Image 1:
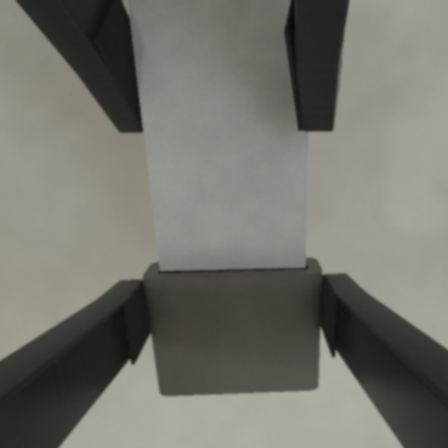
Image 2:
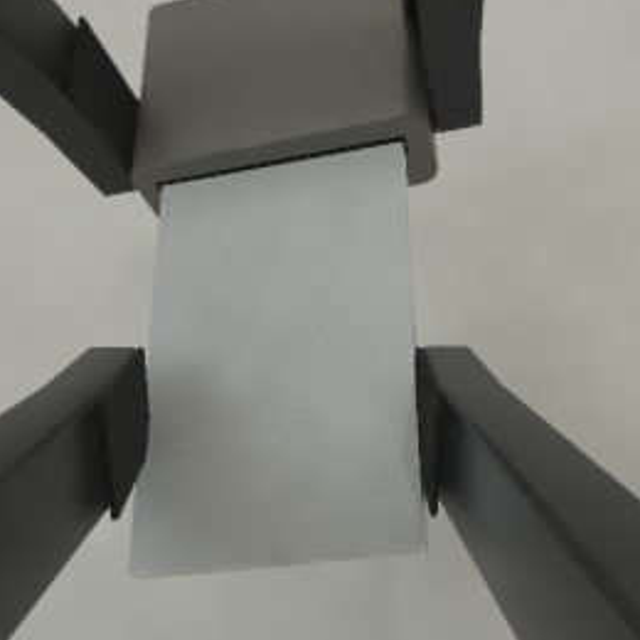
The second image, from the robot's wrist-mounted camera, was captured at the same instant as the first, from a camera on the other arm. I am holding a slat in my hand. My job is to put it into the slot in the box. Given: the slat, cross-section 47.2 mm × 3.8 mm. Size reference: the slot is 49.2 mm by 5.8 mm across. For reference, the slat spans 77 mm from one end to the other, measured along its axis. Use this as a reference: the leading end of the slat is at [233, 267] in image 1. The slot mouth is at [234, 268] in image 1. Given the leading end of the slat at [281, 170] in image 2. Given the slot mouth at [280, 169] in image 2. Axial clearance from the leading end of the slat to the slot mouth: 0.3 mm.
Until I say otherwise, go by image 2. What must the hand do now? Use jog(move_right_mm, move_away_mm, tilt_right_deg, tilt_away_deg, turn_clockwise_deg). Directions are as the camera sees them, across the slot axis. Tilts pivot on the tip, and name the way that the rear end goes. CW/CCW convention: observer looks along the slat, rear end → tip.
jog(-0.2, 0.2, 0, 0, 0)
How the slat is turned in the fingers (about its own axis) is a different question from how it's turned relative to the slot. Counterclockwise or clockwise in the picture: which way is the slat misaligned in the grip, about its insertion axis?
counterclockwise
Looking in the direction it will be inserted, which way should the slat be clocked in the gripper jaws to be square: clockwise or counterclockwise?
Clockwise
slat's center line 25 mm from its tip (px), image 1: [229, 189]
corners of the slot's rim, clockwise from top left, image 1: [160, 268], [307, 264], [309, 269], [157, 273]
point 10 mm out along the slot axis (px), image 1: [232, 238]
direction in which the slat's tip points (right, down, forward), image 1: [0.01, 0.91, 0.41]
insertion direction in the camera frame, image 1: [0.01, 0.91, 0.41]
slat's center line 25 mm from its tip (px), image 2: [279, 280]
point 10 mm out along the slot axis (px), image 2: [280, 212]
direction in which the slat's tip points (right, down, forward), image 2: [-0.03, -0.90, 0.43]
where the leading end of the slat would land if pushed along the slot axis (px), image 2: [281, 169]
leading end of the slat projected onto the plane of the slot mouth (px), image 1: [233, 268]
